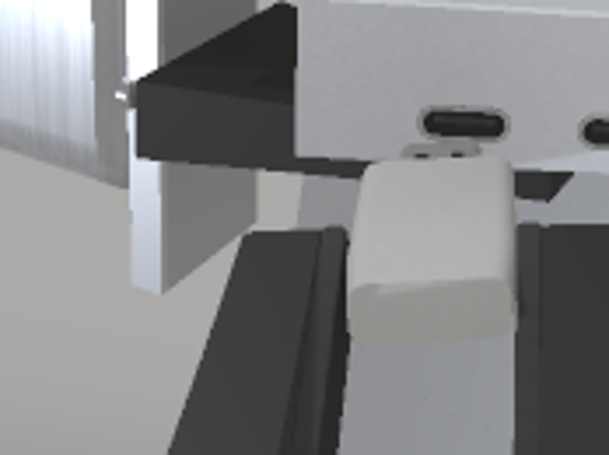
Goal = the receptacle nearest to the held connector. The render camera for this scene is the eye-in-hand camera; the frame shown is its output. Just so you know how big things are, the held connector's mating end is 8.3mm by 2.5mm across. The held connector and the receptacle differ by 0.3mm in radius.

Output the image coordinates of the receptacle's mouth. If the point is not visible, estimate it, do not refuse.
[463, 124]
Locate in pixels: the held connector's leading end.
[441, 152]
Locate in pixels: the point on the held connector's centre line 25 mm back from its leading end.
[431, 286]
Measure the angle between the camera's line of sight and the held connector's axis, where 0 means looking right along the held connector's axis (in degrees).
26.2 degrees
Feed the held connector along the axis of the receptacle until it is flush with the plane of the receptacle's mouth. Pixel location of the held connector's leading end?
[445, 130]
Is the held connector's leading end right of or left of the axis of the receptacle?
left
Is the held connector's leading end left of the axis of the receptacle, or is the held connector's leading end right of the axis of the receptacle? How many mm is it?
left, 1.9 mm
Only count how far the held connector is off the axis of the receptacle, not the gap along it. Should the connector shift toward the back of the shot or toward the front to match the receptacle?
Toward the front
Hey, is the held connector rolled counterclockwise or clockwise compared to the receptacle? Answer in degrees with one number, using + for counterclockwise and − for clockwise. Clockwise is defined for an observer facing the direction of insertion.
+4.9
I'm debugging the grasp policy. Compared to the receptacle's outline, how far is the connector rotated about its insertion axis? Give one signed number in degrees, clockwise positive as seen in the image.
-4.9°
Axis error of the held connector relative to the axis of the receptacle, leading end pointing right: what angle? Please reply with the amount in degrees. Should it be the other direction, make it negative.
-2.7
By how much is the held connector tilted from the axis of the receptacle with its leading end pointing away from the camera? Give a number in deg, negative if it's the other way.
+3.2
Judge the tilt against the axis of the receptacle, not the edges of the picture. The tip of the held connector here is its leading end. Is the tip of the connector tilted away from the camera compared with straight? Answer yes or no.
yes
